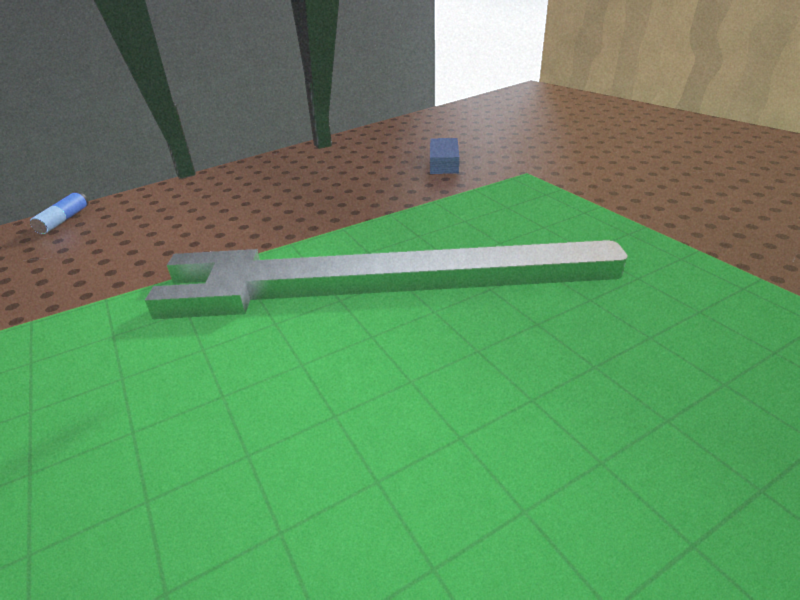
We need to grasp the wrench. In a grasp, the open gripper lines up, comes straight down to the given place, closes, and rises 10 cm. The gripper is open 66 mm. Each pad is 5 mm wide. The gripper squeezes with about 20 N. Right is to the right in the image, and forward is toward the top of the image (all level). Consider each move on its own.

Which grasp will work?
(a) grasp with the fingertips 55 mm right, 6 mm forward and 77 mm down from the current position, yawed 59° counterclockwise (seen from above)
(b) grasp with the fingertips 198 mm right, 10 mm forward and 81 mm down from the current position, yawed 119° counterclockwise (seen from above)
(a)
